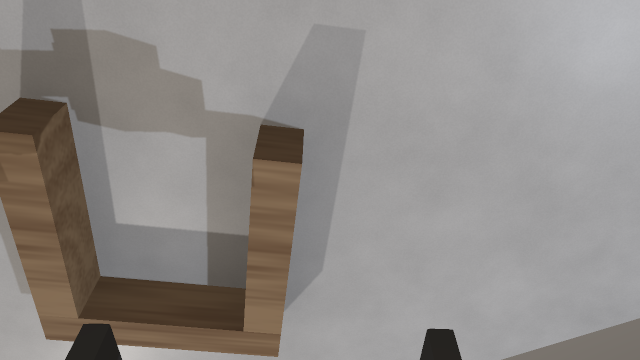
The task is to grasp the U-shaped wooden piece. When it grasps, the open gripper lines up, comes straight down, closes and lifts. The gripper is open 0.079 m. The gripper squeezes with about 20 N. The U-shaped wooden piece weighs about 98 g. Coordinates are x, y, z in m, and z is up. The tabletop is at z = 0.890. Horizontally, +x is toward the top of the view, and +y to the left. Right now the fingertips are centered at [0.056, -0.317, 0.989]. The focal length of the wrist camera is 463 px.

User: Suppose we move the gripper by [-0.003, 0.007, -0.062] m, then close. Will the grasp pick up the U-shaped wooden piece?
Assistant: No.

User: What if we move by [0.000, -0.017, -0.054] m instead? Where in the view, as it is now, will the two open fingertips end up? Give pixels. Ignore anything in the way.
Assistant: [220, 220] and [438, 224]
